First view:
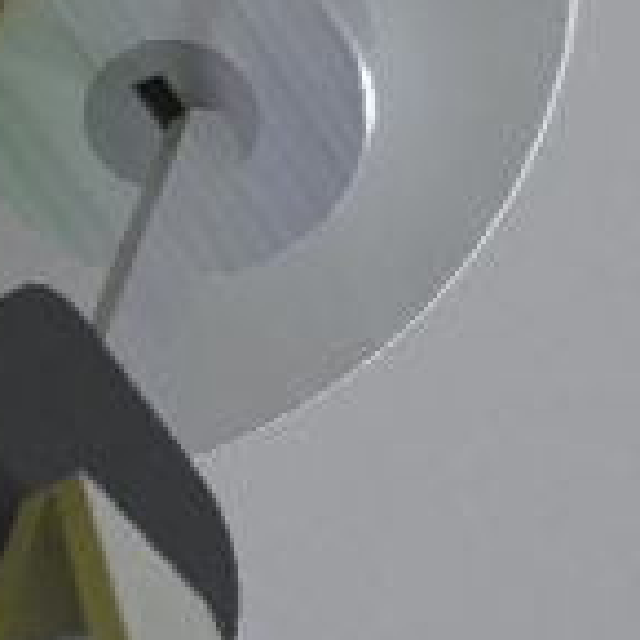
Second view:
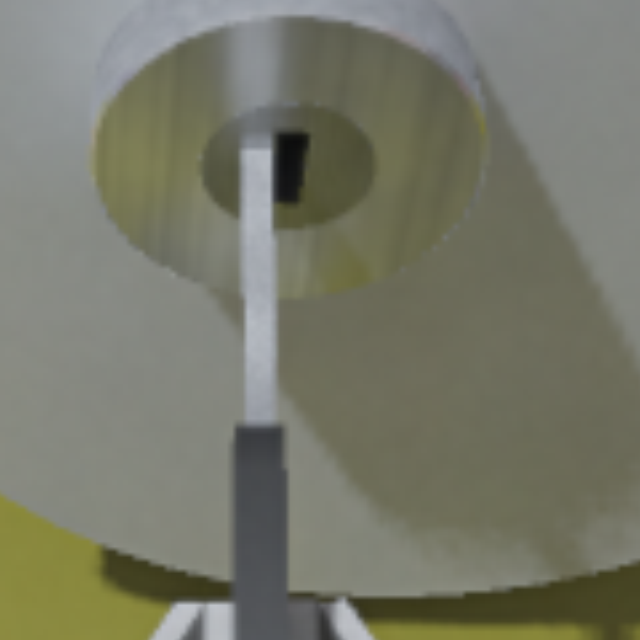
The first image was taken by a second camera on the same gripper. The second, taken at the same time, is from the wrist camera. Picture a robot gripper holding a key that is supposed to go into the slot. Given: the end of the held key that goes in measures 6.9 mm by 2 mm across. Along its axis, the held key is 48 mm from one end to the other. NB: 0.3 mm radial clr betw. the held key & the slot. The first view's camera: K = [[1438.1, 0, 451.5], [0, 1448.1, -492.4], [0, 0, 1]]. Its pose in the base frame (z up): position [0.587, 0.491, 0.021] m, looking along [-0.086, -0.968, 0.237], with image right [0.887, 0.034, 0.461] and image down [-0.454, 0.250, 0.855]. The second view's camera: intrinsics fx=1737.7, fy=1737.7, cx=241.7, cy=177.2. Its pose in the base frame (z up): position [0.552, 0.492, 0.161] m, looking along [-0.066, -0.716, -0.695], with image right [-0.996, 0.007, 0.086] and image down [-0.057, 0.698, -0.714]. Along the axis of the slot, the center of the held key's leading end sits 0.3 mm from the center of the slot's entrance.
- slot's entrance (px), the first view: x=172, y=117
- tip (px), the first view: x=216, y=129
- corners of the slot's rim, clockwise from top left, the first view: x=131, y=85, x=161, y=71, x=212, y=148, x=182, y=162
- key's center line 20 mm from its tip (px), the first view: x=151, y=322
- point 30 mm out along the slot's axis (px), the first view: x=84, y=495
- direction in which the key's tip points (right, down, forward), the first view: [0.03, -0.14, 0.99]
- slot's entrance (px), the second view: x=288, y=167
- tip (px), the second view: x=257, y=146
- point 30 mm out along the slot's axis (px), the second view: x=301, y=511
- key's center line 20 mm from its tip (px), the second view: x=259, y=385
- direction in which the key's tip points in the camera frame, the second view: [0.00, -0.79, 0.62]
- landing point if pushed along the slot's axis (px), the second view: x=257, y=143
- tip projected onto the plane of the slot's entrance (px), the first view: x=217, y=127
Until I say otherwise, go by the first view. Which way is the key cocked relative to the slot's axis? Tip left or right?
right
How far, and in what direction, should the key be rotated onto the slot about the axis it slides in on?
6 degrees clockwise
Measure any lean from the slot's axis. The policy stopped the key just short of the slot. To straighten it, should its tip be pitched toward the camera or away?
Its tip should be pitched toward the camera.
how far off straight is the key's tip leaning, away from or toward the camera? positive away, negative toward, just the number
+6°
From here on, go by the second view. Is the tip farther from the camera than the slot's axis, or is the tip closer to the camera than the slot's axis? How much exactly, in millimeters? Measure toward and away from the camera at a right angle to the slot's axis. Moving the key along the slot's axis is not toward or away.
2.5 mm closer
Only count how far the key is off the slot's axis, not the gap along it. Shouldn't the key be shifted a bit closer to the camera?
No
